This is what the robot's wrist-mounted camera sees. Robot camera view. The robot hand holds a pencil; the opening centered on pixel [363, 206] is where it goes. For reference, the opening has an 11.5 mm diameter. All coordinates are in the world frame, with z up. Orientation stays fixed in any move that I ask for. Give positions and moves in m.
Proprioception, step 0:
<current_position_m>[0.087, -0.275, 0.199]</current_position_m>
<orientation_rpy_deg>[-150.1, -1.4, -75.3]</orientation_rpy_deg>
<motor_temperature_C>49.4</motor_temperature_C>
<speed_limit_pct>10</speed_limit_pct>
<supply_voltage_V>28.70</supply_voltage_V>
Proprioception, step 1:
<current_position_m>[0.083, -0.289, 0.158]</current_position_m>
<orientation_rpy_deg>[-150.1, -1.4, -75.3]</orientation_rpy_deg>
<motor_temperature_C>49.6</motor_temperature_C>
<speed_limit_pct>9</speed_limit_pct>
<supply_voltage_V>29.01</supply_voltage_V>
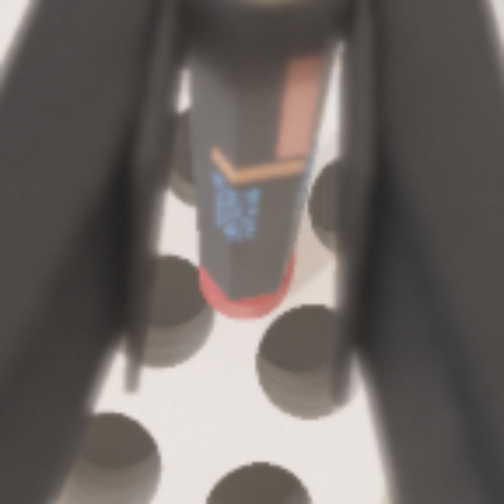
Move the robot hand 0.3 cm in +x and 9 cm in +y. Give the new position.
[0.086, -0.199, 0.158]
